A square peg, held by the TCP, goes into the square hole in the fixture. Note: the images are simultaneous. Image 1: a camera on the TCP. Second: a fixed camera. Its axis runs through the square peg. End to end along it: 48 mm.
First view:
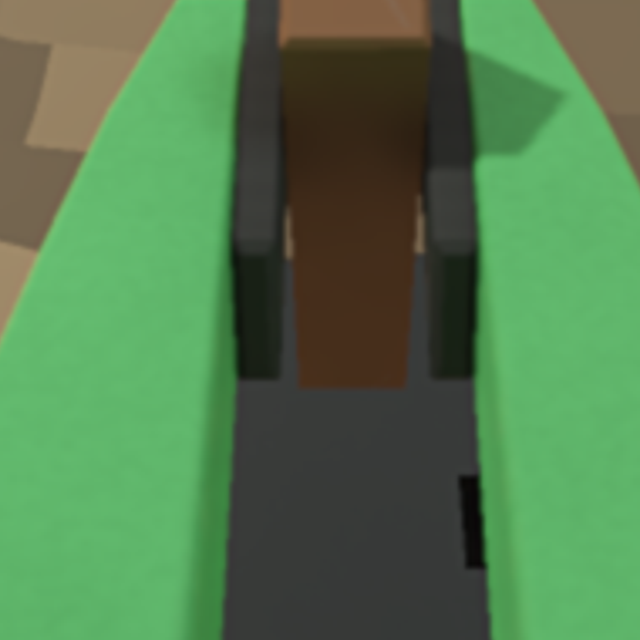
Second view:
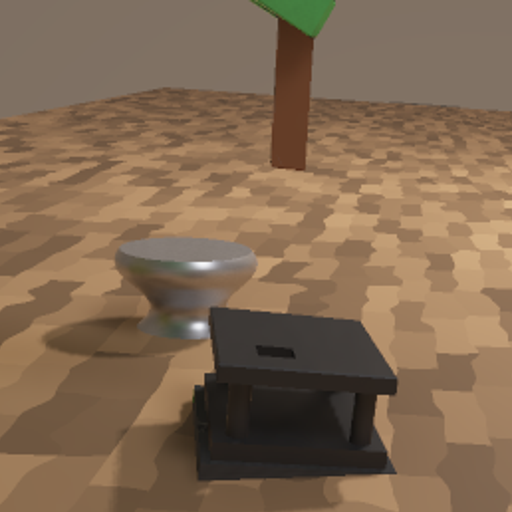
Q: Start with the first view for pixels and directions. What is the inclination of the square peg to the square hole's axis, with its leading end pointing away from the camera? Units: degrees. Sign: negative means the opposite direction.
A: +2

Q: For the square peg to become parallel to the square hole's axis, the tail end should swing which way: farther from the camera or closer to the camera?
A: Farther

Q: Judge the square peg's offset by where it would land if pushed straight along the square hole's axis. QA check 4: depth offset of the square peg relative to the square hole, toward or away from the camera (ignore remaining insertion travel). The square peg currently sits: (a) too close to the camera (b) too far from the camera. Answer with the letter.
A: a

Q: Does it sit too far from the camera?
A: No.
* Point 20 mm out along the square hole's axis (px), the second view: (284, 262)
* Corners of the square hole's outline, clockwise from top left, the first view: (457, 475), (554, 470), (564, 564), (465, 569)

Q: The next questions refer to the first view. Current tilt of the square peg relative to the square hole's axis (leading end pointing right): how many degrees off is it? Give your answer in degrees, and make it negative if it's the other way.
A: -1
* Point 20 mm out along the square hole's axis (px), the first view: (526, 432)
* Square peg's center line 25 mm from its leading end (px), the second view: (294, 46)
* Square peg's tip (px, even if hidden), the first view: (352, 340)
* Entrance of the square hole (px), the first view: (510, 519)

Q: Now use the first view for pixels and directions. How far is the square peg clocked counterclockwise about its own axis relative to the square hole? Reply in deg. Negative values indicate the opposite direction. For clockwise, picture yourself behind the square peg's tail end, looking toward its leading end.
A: -3
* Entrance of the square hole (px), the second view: (275, 351)
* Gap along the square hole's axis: 38 mm
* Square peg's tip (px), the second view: (287, 167)
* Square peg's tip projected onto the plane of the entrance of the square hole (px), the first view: (353, 523)
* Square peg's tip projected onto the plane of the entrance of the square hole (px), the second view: (271, 336)
